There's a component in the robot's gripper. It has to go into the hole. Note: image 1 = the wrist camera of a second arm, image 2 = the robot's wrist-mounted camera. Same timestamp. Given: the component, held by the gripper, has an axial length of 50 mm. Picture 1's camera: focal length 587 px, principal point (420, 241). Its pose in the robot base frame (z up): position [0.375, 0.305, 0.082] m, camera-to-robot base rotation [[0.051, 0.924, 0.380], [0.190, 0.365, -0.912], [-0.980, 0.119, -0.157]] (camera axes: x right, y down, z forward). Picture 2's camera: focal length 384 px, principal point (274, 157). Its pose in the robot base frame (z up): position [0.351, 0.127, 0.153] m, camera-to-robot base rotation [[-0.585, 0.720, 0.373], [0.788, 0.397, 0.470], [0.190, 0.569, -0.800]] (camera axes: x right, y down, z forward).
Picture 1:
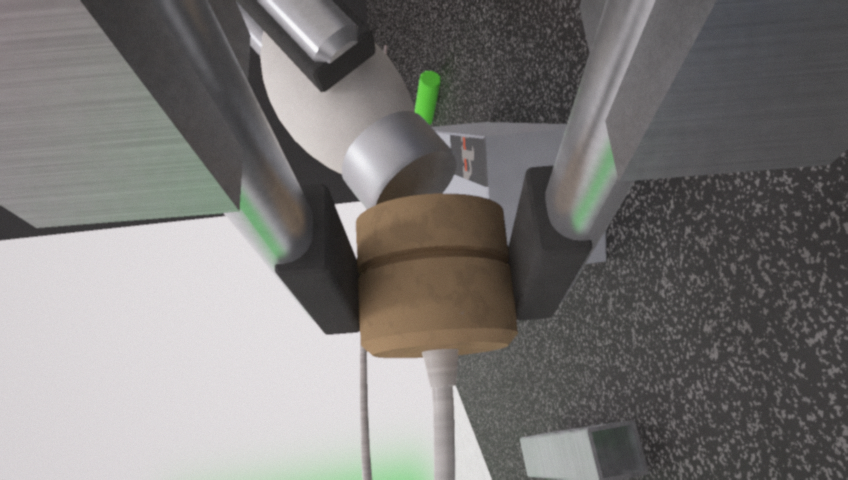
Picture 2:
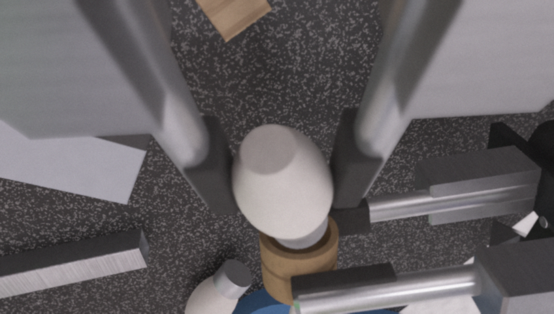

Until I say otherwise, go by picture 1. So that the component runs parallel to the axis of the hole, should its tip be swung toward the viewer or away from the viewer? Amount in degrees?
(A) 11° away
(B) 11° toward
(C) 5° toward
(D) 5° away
A

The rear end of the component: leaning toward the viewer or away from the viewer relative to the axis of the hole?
away

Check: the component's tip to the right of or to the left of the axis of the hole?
left

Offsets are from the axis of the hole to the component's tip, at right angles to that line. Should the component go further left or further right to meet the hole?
right

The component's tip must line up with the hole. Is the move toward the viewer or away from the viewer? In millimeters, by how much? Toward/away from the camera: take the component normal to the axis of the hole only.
0 mm

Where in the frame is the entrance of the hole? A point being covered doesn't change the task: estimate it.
(429, 220)

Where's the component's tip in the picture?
(416, 189)

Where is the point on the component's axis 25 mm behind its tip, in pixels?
(347, 106)

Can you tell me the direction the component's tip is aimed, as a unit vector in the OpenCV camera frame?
[0.57, 0.72, -0.40]

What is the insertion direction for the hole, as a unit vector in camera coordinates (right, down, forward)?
[0.07, 0.96, -0.28]

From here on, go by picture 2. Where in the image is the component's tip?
(298, 219)

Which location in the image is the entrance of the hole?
(298, 230)

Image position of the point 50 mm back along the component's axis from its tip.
(268, 149)

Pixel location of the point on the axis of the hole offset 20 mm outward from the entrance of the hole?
(297, 182)

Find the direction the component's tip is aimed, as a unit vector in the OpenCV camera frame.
[0.18, 0.45, 0.88]

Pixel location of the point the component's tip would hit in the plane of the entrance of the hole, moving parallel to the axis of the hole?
(298, 234)

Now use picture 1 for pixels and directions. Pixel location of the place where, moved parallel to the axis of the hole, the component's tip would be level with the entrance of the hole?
(419, 221)
